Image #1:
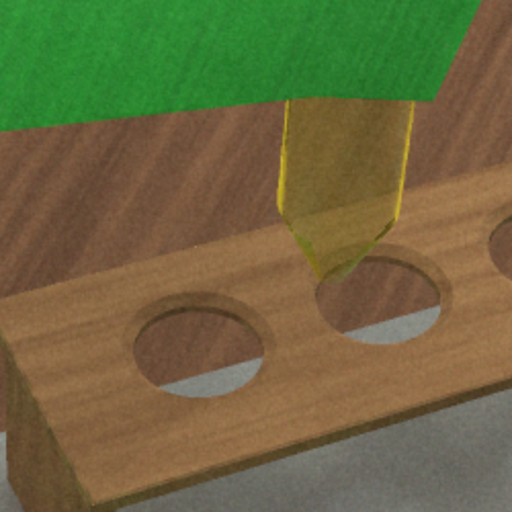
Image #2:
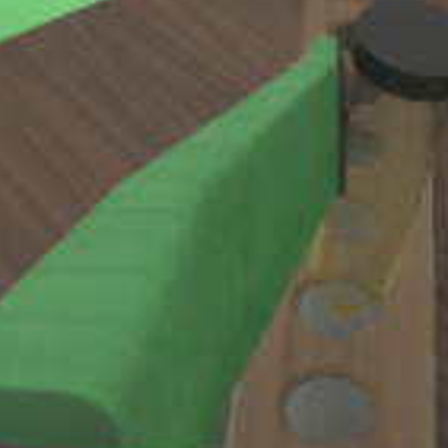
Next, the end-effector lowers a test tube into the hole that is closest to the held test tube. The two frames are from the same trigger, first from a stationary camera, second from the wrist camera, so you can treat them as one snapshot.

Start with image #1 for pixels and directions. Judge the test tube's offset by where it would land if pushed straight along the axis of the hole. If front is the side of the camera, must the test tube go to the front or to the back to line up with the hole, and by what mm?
To the back, 5.0 mm.

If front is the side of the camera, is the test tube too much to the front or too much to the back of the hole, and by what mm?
Too much to the front, 5.0 mm.

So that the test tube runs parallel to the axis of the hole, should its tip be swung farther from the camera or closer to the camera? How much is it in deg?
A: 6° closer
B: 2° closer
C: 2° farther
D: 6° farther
A

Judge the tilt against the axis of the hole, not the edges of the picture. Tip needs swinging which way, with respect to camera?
Toward the camera.

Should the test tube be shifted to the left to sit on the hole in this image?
No

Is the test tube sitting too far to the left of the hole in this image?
Yes

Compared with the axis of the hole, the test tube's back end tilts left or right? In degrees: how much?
right, 1°

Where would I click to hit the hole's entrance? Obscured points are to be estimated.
(379, 292)

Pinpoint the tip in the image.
(330, 272)

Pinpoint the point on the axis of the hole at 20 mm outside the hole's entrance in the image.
(388, 196)

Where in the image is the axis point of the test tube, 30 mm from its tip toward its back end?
(346, 137)

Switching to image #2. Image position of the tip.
(339, 312)

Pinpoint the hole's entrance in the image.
(337, 303)

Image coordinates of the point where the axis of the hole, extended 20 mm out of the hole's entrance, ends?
(342, 250)

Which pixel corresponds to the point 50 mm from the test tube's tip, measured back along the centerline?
(382, 164)

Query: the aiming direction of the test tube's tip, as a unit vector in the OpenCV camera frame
[-0.15, 0.75, 0.65]

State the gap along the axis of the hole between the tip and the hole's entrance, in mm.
8.2 mm

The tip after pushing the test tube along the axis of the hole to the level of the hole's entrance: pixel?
(337, 333)

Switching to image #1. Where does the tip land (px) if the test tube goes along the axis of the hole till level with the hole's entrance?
(327, 311)
